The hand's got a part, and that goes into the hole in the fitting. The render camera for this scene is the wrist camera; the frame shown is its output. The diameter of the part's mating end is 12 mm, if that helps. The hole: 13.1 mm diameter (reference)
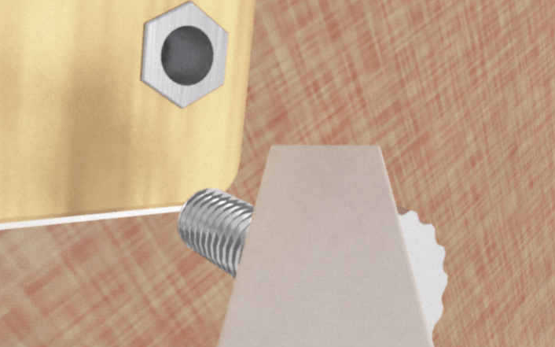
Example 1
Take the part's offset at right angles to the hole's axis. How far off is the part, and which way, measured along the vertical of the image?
28.9 mm toward the bottom
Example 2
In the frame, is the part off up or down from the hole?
down
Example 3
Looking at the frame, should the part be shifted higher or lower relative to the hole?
Higher
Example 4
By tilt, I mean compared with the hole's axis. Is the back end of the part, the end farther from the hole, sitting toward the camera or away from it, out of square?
Toward the camera
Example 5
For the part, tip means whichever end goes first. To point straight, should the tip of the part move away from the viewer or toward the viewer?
toward
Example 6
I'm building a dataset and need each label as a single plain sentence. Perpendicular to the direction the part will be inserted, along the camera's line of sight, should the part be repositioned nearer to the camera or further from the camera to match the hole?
It should be repositioned further from the camera.
